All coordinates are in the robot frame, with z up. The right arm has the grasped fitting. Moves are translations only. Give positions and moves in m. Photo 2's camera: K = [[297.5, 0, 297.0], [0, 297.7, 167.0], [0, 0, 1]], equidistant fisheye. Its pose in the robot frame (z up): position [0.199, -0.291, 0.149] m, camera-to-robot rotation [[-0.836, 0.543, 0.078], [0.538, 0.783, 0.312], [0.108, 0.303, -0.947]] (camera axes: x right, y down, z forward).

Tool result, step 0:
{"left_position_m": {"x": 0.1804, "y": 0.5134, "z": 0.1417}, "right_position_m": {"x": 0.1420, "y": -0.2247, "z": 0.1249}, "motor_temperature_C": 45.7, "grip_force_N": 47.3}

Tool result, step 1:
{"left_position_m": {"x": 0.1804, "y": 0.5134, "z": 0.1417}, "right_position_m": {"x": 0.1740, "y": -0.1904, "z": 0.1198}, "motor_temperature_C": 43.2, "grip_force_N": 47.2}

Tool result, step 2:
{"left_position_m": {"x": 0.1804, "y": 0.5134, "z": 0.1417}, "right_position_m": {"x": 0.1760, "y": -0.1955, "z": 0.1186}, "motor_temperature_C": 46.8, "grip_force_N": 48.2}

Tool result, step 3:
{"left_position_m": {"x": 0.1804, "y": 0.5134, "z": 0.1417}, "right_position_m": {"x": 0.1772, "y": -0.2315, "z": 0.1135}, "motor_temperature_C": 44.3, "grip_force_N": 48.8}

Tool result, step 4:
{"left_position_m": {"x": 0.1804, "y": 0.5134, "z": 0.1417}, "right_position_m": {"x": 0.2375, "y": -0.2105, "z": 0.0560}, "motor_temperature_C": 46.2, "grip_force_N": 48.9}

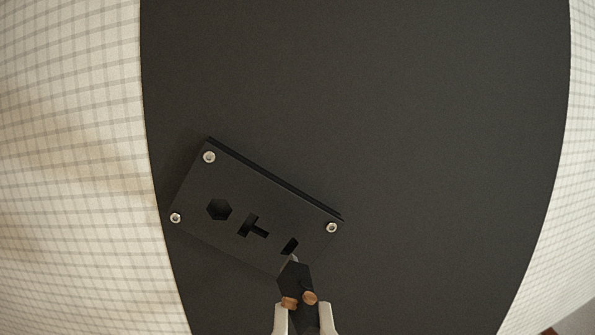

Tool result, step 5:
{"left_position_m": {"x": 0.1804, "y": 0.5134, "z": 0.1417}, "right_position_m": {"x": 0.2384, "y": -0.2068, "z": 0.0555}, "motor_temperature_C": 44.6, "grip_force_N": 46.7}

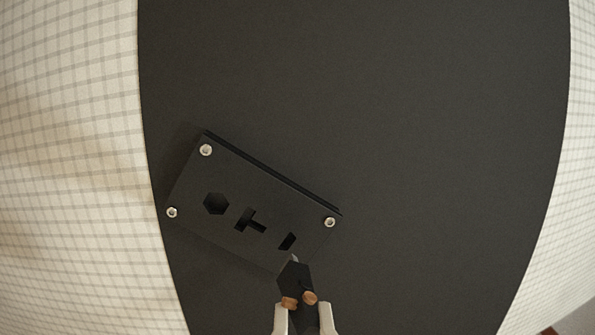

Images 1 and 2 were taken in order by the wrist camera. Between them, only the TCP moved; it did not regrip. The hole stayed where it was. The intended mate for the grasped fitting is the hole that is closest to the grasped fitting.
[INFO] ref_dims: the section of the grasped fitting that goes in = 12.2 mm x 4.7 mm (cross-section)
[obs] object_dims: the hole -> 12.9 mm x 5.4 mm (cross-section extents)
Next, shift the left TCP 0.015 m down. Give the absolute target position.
{"x": 0.1804, "y": 0.5134, "z": 0.1267}
